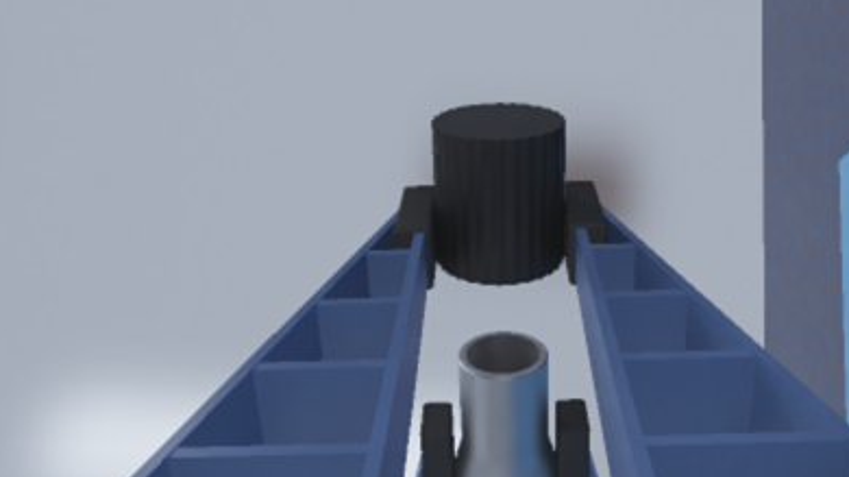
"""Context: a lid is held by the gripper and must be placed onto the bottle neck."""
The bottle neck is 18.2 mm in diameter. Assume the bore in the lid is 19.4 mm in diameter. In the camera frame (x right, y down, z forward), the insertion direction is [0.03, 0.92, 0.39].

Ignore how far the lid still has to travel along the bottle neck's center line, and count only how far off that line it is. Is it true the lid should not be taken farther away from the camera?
No
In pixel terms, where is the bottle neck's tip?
(502,353)
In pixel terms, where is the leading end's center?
(500,257)
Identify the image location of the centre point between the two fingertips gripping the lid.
(499,211)
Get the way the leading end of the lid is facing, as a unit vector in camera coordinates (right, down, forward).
[0.01, 0.93, 0.38]
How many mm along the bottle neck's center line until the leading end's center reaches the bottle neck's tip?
24.0 mm
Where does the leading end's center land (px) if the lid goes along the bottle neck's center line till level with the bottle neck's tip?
(503,370)
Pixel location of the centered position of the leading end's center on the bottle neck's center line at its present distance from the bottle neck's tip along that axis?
(500,243)
